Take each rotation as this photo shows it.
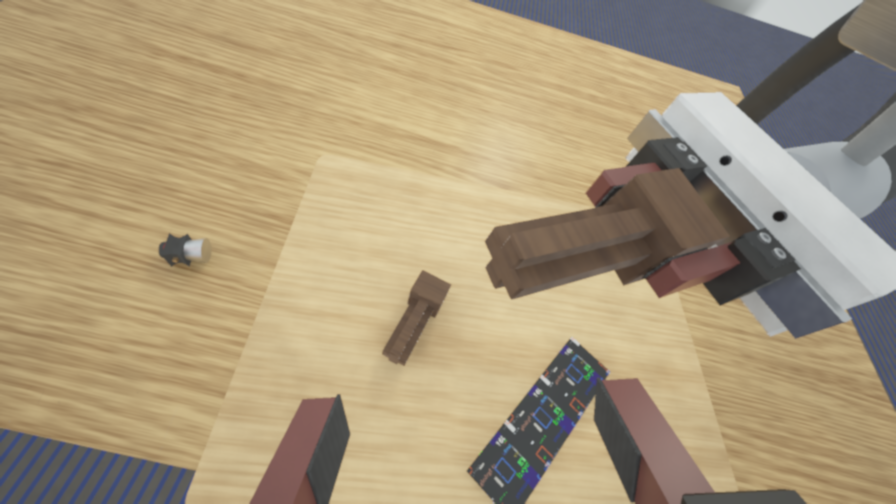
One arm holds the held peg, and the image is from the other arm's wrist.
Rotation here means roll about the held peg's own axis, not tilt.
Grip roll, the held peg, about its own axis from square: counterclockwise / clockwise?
clockwise
